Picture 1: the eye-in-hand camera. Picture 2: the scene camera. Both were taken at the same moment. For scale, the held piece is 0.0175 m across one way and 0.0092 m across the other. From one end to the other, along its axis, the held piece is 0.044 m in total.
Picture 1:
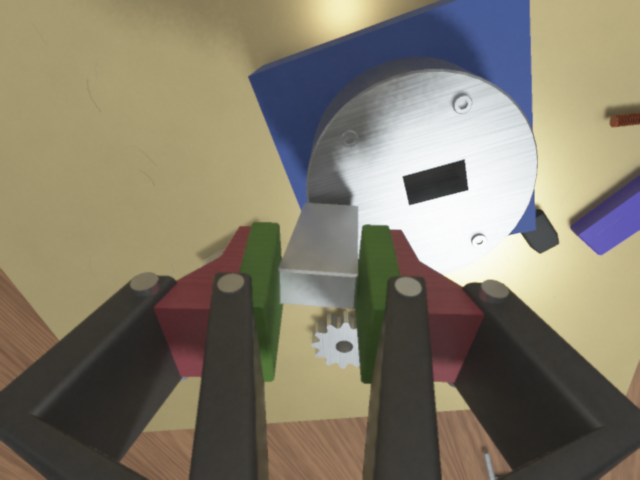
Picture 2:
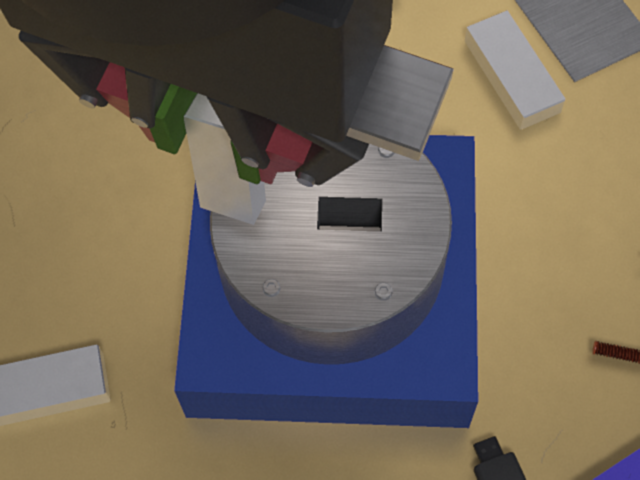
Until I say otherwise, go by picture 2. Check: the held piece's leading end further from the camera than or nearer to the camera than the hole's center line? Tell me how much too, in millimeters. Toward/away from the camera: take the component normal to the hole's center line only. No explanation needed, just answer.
Further, 5 mm
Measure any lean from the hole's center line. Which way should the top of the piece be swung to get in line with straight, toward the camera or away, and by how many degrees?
Toward the camera, 7.6°
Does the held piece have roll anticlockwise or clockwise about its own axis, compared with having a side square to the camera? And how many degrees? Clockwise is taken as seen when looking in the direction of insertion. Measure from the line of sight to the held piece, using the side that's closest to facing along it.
Clockwise, 30.8°
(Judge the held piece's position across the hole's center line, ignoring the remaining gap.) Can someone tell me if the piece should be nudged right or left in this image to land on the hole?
It should be nudged right.
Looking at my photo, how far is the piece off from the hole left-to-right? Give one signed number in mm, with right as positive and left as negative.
-35 mm
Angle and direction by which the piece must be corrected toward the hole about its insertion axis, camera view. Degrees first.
19.2° counterclockwise
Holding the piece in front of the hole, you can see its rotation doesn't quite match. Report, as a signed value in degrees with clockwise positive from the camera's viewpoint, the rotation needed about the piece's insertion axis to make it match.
-19.2 degrees
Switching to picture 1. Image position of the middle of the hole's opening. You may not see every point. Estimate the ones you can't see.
(435, 183)
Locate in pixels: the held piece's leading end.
(330, 217)
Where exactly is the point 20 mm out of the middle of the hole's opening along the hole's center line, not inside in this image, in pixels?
(451, 213)
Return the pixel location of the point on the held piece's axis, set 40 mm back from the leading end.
(319, 280)
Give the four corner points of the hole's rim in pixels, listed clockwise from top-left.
(401, 176), (465, 158), (469, 190), (408, 206)
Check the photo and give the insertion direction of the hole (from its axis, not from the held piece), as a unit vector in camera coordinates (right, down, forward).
[0.05, -0.53, 0.84]
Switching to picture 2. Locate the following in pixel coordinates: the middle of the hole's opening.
(349, 213)
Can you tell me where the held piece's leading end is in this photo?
(233, 205)
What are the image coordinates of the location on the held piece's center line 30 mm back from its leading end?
(224, 144)
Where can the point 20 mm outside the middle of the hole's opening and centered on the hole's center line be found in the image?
(350, 183)
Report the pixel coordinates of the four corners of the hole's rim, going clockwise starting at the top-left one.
(318, 196), (382, 198), (381, 231), (316, 229)
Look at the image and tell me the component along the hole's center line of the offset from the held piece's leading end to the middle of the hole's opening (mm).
4 mm
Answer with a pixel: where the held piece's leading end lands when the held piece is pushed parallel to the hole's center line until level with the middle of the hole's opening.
(234, 210)
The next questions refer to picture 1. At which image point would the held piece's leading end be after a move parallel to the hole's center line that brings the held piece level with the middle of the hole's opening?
(331, 211)
